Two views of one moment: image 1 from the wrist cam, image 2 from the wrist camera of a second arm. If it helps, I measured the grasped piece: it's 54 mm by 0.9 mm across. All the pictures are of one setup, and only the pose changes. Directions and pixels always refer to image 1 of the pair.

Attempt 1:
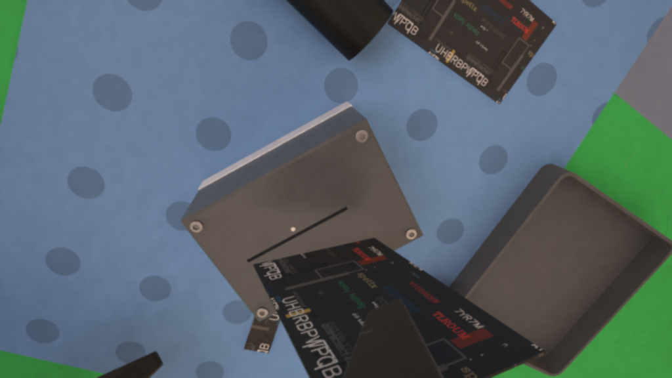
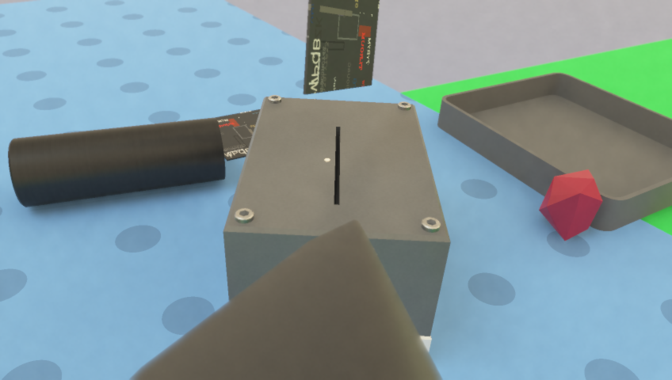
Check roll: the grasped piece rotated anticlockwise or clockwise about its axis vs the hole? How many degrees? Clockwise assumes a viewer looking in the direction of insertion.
26 degrees clockwise

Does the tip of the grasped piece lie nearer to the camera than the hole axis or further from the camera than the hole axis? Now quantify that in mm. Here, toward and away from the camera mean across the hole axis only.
3.4 mm nearer

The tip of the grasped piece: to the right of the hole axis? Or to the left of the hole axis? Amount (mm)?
8.3 mm right

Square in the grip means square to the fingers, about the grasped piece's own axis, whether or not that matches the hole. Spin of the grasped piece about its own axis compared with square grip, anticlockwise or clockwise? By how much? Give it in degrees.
26 degrees clockwise
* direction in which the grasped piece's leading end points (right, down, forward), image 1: [-0.39, -0.21, 0.90]
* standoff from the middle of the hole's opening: 23.8 mm

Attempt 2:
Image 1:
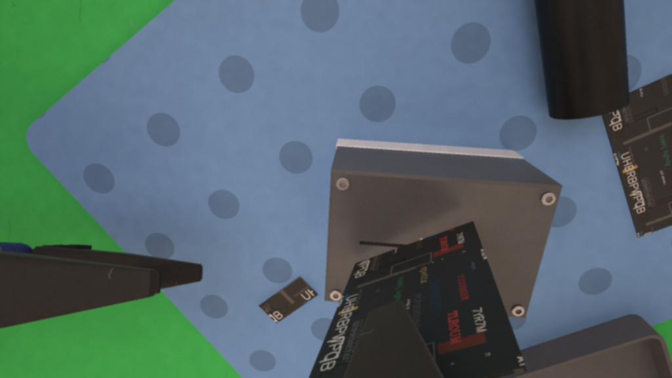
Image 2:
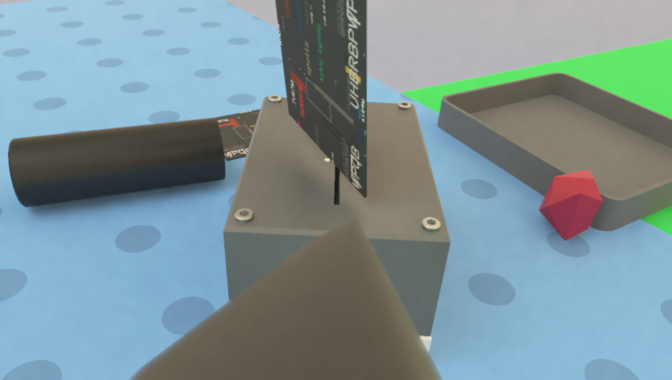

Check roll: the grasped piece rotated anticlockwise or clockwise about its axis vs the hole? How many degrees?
30 degrees anticlockwise

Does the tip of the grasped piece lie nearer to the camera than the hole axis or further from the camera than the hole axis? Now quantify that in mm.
6.5 mm nearer

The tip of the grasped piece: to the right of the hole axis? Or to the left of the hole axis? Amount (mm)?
3.4 mm left

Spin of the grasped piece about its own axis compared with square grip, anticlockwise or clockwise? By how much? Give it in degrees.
1 degree anticlockwise
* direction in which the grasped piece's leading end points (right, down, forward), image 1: [0.22, -0.25, 0.94]
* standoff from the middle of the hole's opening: 6.6 mm

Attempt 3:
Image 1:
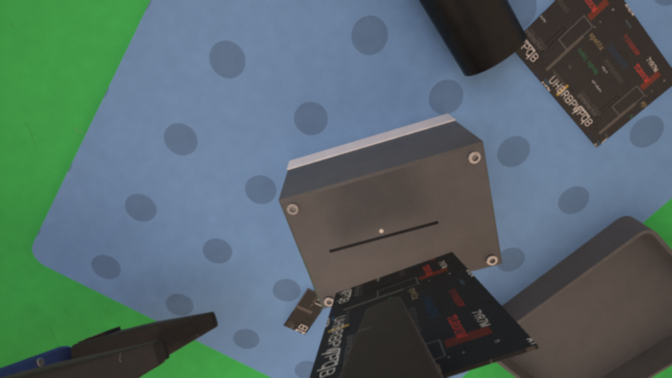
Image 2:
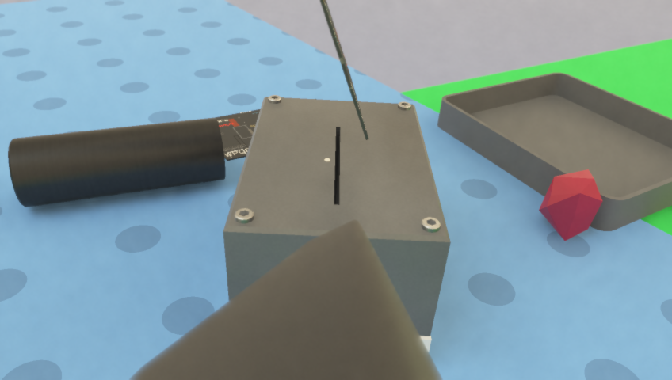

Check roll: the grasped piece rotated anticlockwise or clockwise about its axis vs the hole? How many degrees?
5 degrees anticlockwise

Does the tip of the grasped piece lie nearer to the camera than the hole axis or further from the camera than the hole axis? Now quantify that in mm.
5.5 mm further

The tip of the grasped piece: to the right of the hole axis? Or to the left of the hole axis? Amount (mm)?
0.4 mm right

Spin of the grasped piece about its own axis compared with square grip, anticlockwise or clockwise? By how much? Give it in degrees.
6 degrees clockwise
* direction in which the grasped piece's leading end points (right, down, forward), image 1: [0.10, -0.06, 0.99]
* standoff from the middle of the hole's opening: 22.7 mm

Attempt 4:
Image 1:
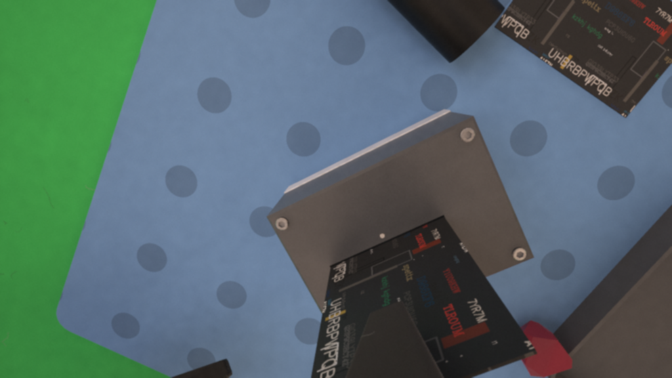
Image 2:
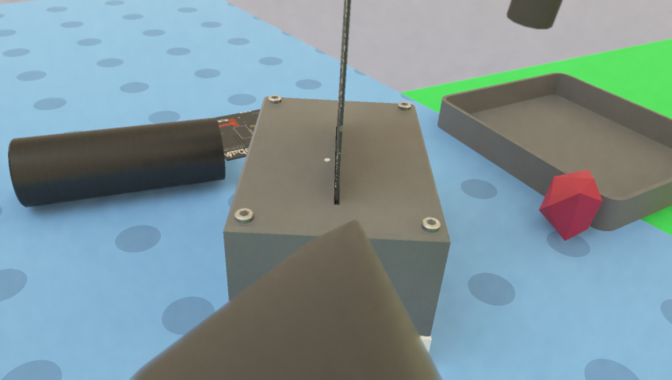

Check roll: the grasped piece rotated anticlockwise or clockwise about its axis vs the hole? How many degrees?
0 degrees

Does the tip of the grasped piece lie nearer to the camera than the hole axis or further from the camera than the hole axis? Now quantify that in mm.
0.1 mm nearer

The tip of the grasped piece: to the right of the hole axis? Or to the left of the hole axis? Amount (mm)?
0.1 mm right

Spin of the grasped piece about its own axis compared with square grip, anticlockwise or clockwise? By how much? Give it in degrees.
0 degrees
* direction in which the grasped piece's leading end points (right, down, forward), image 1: [0.06, -0.24, 0.97]
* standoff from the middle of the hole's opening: 1.3 mm

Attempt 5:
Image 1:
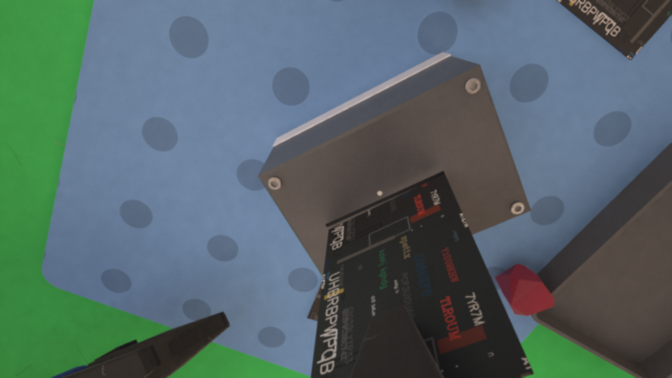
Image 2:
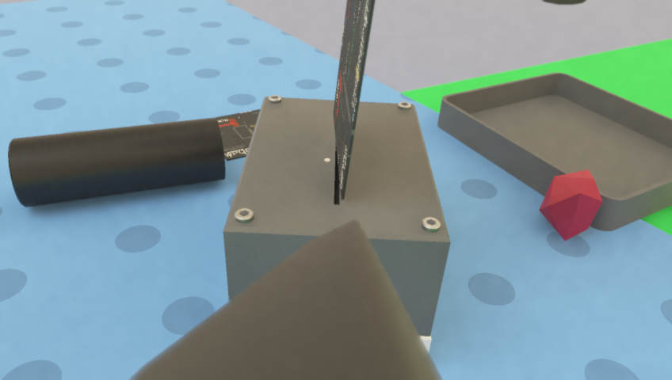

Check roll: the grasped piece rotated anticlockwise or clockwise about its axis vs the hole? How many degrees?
4 degrees anticlockwise

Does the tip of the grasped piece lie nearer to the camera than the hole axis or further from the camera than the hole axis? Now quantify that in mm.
0.1 mm nearer

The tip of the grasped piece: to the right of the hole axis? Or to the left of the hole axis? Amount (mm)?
0.0 mm

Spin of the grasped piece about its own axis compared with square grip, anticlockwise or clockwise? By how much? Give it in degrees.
4 degrees anticlockwise
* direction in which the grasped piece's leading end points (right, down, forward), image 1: [0.05, -0.48, 0.87]
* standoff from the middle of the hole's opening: 3.6 mm
